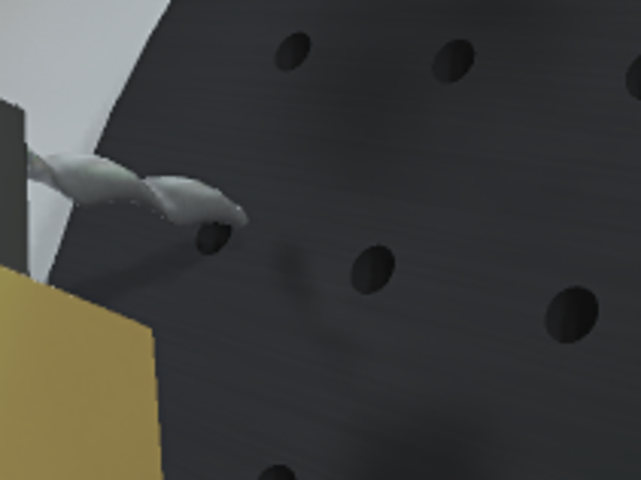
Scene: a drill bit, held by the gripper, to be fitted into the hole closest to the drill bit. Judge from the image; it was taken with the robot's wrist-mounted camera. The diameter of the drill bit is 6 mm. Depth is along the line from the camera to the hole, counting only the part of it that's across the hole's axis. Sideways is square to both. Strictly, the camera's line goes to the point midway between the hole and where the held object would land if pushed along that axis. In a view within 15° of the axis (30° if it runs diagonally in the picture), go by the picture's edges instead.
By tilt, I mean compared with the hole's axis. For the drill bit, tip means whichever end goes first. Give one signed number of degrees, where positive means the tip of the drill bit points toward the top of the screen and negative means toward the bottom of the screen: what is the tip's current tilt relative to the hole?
16
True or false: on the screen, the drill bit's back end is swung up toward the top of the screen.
False
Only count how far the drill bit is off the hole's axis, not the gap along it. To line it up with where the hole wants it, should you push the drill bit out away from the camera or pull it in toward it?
Push out
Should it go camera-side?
No.
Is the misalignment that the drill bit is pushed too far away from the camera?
No
